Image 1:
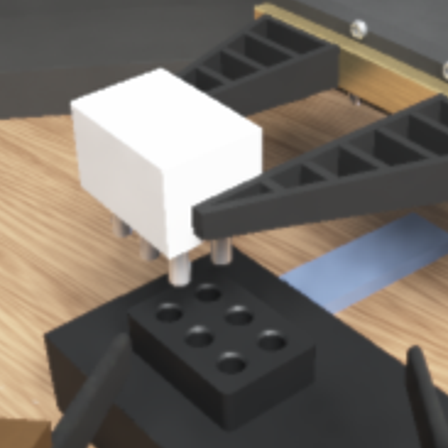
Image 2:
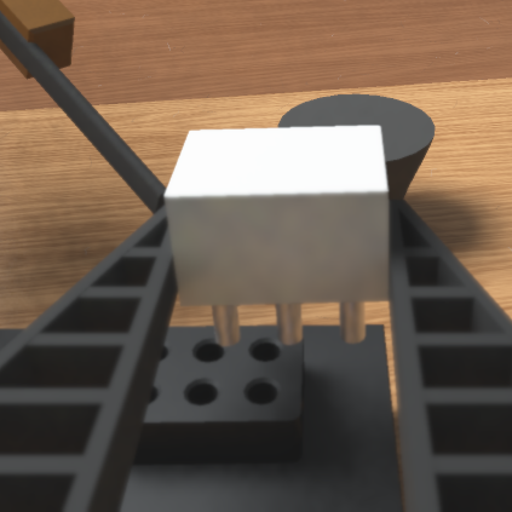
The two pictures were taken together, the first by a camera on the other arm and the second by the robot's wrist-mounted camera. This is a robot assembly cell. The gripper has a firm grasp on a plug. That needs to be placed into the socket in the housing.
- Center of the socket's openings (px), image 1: (219, 326)
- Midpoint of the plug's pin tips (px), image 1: (170, 244)
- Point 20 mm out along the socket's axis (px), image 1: (216, 257)
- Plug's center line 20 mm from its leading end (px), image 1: (166, 174)
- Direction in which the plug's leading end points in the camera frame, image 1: [-0.02, 0.75, 0.67]
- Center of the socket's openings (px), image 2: (206, 370)
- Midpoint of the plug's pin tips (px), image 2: (291, 316)
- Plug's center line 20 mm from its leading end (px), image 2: (286, 231)
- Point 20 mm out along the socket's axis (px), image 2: (198, 293)
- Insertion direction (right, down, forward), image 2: [0.00, 0.88, 0.47]
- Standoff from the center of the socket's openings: 14 mm
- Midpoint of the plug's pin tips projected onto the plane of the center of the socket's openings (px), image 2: (293, 369)
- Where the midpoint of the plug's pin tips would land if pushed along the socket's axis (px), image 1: (174, 290)
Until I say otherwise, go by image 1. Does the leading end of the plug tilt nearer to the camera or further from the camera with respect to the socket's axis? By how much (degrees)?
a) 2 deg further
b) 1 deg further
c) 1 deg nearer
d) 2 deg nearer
a
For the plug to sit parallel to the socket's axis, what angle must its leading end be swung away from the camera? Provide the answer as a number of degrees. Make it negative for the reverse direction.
-2
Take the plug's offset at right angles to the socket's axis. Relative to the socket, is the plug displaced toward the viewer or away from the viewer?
Away from the viewer
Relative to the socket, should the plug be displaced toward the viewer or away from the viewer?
Toward the viewer
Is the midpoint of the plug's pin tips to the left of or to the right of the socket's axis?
Left
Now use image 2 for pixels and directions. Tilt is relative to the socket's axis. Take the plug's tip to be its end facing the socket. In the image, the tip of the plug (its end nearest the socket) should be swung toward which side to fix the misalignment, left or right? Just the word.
left
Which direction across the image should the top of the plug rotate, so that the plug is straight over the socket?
Right
